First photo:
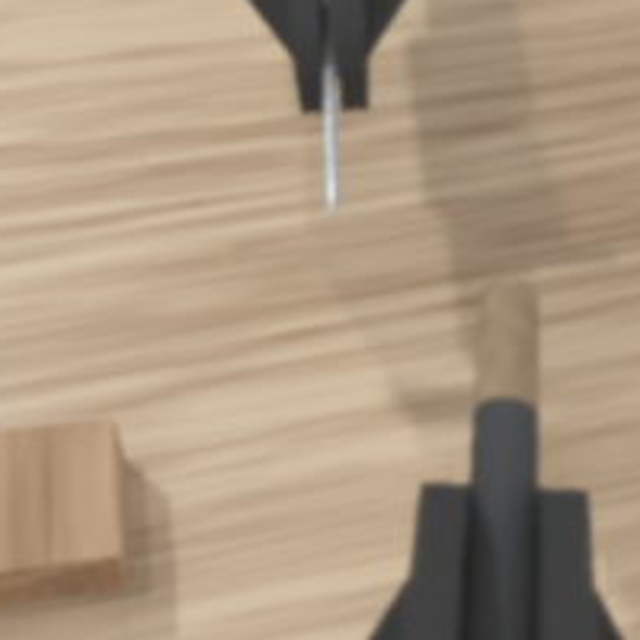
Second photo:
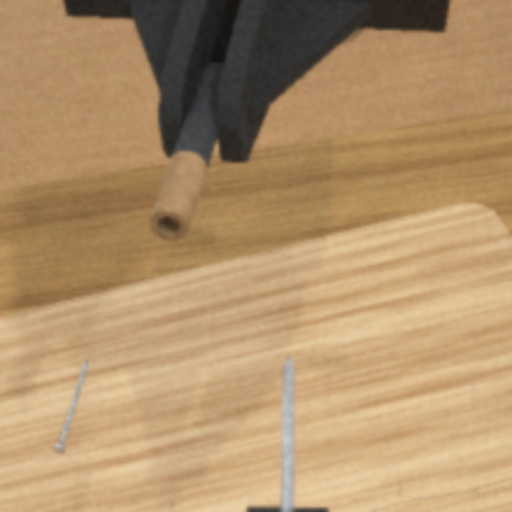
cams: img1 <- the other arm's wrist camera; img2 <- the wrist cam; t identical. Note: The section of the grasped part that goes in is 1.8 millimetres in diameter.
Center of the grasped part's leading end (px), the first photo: (332, 213)
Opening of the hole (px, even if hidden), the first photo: (508, 300)
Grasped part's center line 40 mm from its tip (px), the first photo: (328, 18)
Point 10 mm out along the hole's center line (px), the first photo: (510, 236)
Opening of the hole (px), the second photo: (168, 226)
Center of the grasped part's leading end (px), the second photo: (288, 355)
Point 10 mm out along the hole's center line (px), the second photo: (153, 268)
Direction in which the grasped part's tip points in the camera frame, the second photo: [0.07, -0.74, 0.67]
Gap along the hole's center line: 19.4 mm
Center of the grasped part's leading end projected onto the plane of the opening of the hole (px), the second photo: (305, 266)
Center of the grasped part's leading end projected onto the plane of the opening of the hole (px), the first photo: (312, 329)
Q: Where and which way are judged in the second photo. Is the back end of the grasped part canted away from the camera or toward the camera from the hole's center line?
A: Toward
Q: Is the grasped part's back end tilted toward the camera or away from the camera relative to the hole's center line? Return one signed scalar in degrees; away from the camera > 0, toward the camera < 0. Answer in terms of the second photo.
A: -5.3
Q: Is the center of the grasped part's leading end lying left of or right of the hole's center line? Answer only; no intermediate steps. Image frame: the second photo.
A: Right
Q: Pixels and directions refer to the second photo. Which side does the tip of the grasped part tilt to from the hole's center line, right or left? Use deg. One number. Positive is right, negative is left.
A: -6.8
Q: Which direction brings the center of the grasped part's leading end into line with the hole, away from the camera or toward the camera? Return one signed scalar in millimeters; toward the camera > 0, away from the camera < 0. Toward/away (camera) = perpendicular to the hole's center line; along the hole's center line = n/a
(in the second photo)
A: 1.1
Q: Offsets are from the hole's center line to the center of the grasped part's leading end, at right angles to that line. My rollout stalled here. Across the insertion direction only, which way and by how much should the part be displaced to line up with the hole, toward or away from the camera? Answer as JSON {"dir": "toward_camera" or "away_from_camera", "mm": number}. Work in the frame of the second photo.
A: {"dir": "toward_camera", "mm": 1.1}
